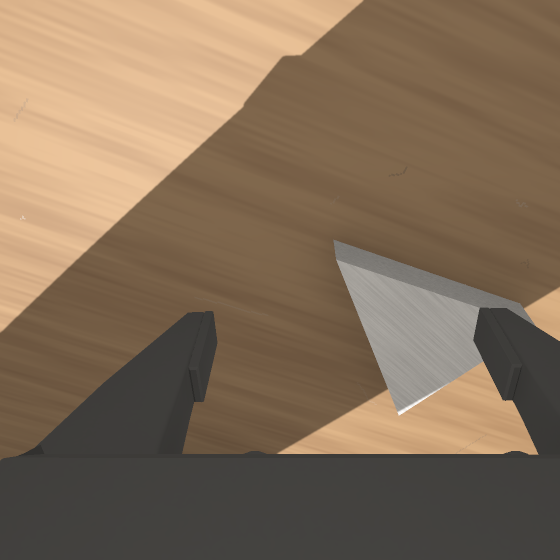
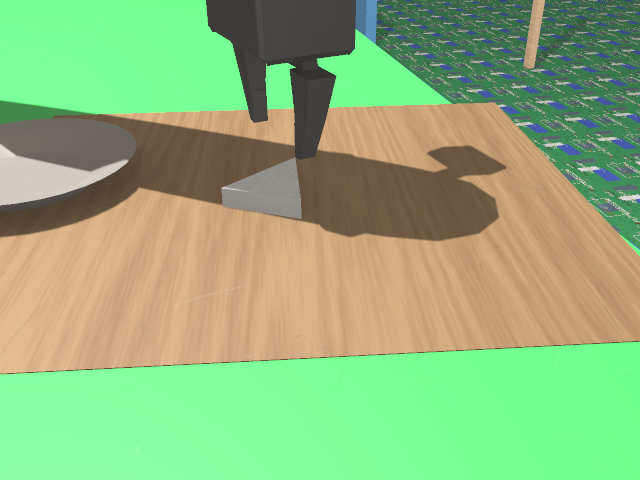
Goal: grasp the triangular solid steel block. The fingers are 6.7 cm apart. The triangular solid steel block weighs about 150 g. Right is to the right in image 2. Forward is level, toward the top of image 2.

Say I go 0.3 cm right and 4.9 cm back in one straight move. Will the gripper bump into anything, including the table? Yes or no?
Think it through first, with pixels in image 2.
Path of the gripper's tip: (280, 137) to (281, 168)
Height above the table: 2.9 cm to 2.9 cm
Nothing is in the way.
Answer: No
